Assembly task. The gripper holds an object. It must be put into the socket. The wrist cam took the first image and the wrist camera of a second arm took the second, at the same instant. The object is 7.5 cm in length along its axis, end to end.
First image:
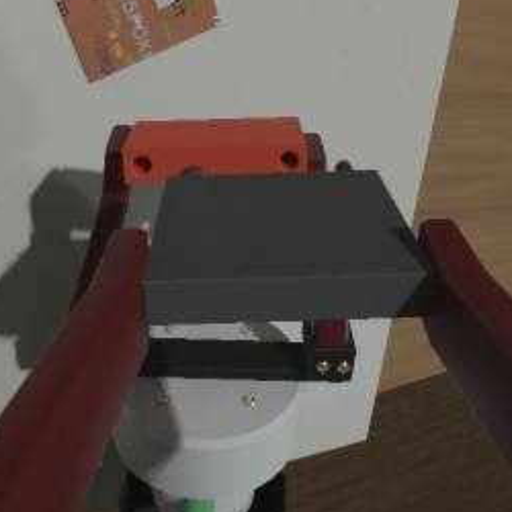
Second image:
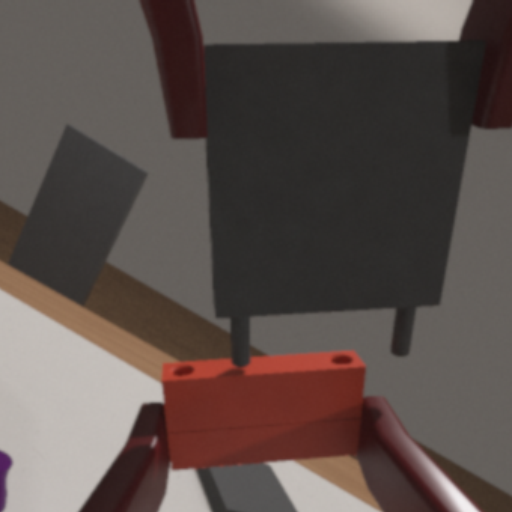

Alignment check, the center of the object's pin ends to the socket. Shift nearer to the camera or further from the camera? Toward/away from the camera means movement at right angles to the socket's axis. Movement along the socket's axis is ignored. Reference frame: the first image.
nearer

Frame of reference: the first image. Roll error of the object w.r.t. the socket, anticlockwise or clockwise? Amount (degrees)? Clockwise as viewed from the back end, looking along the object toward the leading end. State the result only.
0°

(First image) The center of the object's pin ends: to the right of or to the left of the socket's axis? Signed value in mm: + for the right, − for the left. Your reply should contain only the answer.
16.7

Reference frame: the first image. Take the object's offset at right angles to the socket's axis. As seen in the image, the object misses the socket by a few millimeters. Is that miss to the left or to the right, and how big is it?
To the right, 16.7 mm

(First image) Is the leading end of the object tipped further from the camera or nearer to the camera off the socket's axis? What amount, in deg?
0°
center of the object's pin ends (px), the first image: (268, 169)
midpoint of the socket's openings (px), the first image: (215, 163)
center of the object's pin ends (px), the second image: (321, 358)
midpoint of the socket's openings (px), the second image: (262, 364)
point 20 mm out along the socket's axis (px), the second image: (262, 298)
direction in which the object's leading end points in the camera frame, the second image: [0.02, 0.89, 0.45]
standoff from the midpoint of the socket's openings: 1.5 mm
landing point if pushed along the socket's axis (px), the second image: (321, 363)
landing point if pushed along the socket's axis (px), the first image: (268, 167)
